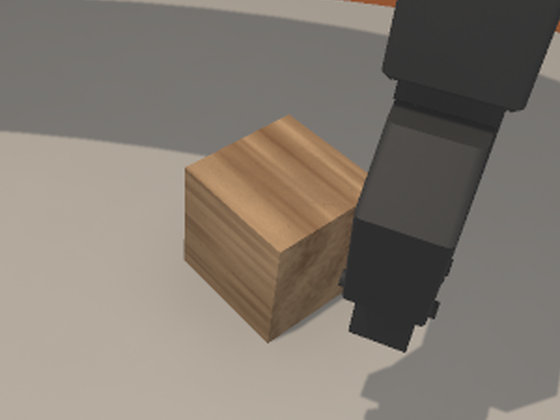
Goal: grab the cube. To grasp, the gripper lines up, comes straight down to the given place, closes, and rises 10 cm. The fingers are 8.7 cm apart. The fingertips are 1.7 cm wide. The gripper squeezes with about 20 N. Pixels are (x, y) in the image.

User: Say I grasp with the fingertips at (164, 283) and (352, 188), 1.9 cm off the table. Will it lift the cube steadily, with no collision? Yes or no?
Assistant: Yes
